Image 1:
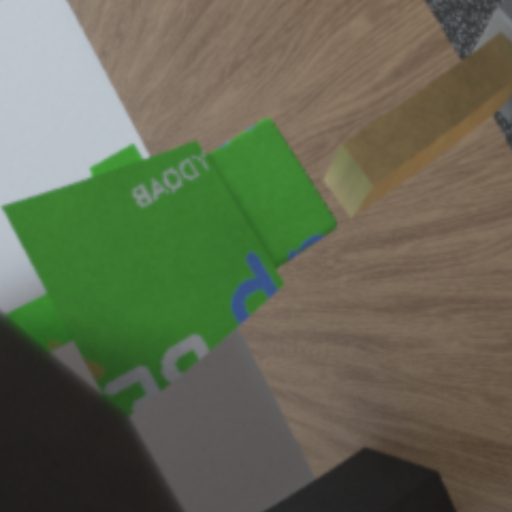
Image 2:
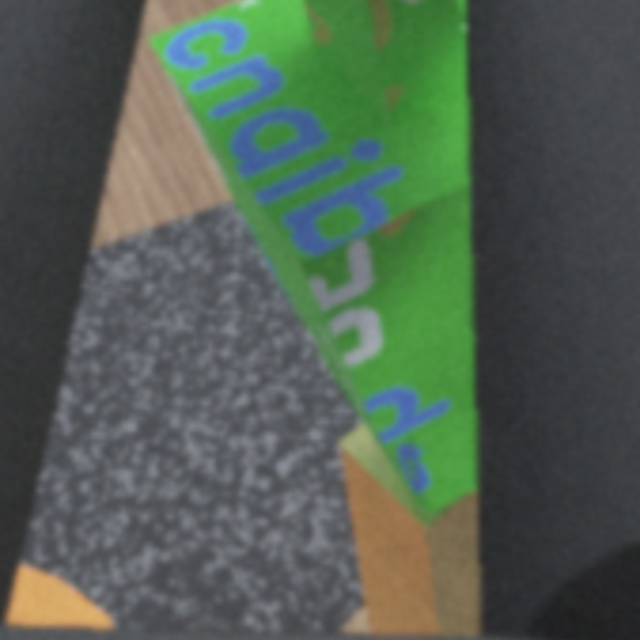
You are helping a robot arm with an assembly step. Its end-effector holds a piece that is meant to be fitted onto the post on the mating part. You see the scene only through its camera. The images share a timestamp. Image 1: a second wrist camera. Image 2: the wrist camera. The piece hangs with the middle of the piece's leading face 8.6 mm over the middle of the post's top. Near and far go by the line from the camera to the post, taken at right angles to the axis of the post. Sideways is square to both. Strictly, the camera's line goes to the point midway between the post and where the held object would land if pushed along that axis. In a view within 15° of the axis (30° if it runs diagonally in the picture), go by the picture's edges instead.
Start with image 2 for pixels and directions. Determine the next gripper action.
Tilt the piece's rear end 4.2° right and 5.1° toward the camera, pivoting on its leading end. Twist it 13.0° counterclockwise, as seen from its rear end. Move the piece 4.5 mm left and 0.8 mm toward the camera. Then guide it straight on.
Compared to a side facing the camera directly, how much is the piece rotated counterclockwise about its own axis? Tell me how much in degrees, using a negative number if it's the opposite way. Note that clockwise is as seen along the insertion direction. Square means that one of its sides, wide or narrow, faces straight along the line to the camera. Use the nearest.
19.6
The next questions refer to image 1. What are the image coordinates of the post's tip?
(346, 182)
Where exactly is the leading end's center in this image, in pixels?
(287, 184)
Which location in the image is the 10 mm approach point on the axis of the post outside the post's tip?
(293, 216)
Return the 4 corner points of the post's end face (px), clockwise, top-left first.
(341, 143), (373, 185), (351, 218), (323, 179)
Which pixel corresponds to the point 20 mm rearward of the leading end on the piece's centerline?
(168, 258)
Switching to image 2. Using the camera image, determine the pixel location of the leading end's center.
(455, 384)
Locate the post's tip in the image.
(413, 458)
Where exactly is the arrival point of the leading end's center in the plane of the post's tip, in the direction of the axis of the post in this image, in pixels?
(461, 444)
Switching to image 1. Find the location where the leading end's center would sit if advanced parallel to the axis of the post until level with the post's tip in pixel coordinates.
(333, 155)
